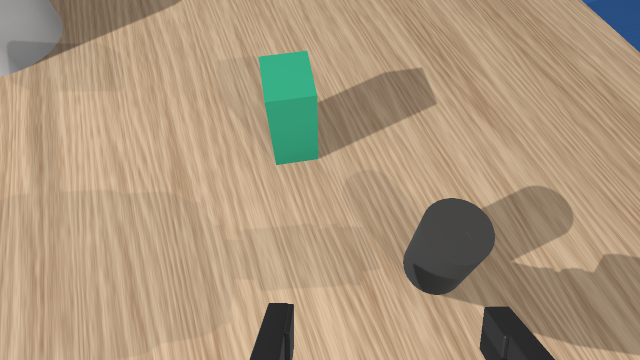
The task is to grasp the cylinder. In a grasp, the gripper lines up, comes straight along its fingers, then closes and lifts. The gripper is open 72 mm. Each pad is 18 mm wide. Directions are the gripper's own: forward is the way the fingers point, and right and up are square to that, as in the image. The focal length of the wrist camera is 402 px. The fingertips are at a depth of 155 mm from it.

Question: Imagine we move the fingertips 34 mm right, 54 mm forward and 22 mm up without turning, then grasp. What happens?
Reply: It's held firmly, and lifts cleanly.
